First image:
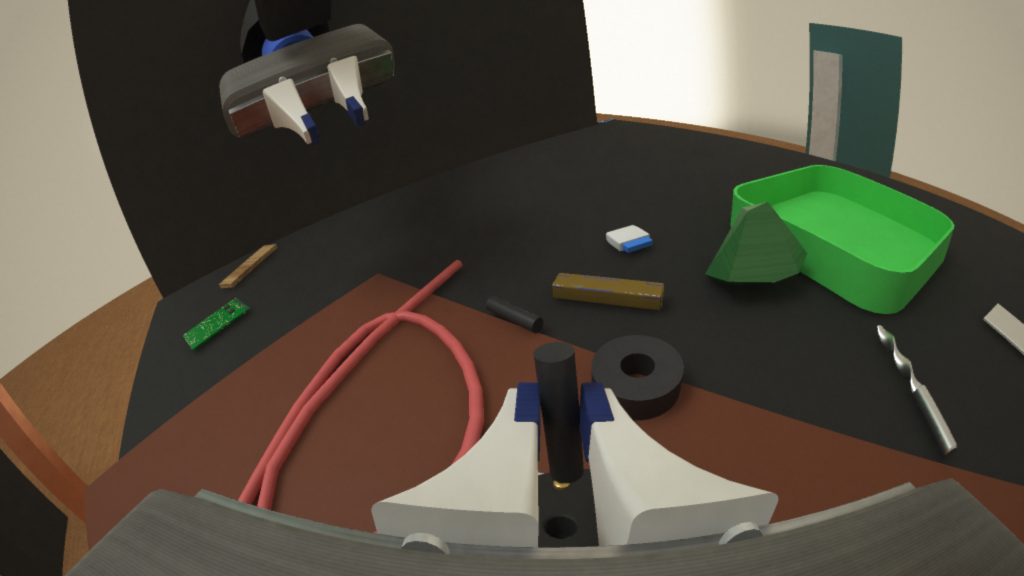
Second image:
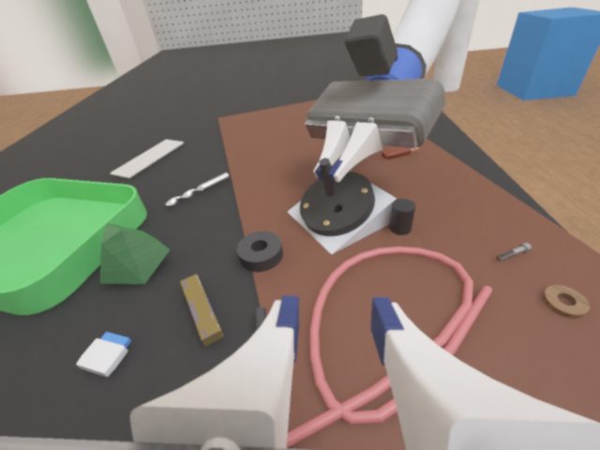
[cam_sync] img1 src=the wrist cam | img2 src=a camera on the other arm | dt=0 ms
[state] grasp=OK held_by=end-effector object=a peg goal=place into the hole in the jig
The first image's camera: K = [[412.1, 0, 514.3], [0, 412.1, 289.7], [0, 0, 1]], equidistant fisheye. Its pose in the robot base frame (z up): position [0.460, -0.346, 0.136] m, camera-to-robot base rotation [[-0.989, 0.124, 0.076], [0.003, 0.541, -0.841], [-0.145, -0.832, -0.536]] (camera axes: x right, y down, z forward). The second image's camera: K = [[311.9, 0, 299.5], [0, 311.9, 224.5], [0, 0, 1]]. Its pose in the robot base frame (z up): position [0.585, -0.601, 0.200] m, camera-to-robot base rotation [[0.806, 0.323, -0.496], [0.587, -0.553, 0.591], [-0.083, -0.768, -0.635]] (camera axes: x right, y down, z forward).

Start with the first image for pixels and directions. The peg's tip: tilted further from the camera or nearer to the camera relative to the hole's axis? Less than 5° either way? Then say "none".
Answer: further

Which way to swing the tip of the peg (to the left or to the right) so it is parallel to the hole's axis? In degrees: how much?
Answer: left, 7°

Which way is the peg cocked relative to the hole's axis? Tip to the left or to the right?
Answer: right
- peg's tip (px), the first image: (566, 471)
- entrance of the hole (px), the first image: (560, 525)
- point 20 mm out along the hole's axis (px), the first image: (564, 474)
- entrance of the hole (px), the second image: (337, 208)
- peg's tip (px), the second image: (330, 193)
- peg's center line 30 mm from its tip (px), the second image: (325, 167)
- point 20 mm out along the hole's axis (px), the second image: (331, 194)
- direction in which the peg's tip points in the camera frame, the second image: [0.21, 0.63, 0.75]
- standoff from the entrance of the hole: 0.021 m
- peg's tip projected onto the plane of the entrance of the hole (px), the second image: (337, 207)
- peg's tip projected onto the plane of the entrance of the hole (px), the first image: (562, 527)
